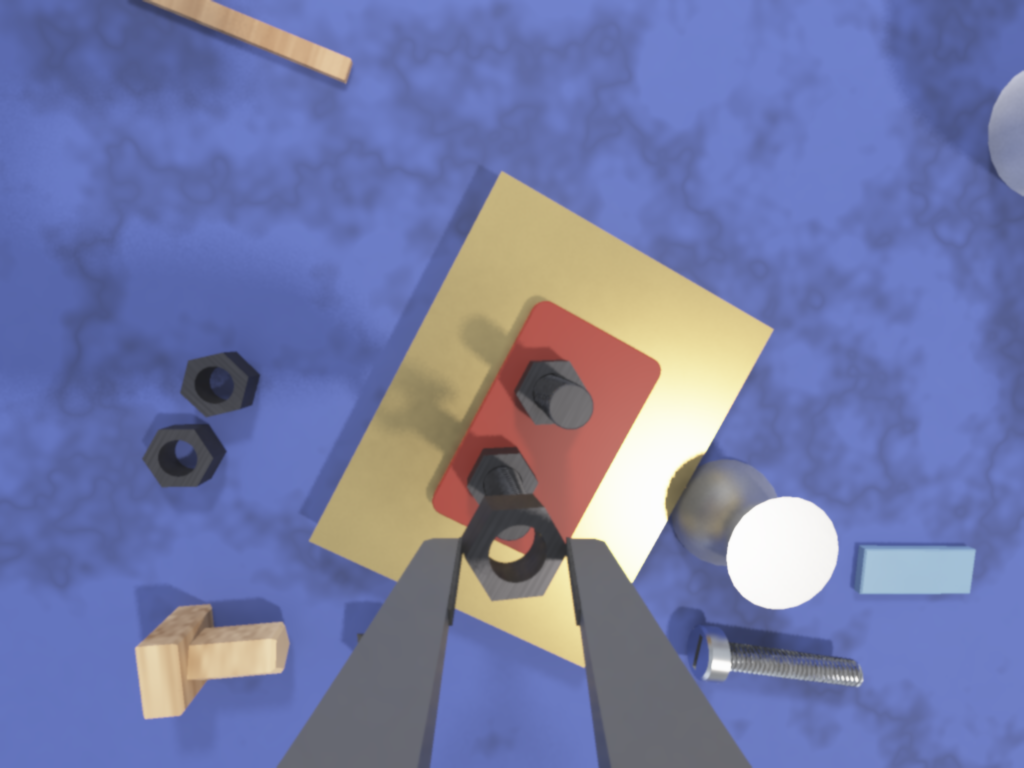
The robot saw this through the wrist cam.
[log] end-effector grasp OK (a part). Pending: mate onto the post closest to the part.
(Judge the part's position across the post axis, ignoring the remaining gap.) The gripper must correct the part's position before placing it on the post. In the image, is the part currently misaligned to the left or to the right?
To the left
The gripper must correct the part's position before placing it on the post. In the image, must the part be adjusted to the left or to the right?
To the right
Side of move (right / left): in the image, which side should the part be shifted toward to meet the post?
Right
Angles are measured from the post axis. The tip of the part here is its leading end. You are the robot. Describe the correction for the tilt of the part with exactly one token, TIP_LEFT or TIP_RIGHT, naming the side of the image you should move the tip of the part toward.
TIP_RIGHT
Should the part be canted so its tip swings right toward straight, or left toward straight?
Right
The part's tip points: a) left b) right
a
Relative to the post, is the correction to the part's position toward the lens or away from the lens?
Away from the lens
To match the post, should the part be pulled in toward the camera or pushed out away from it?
Pushed out
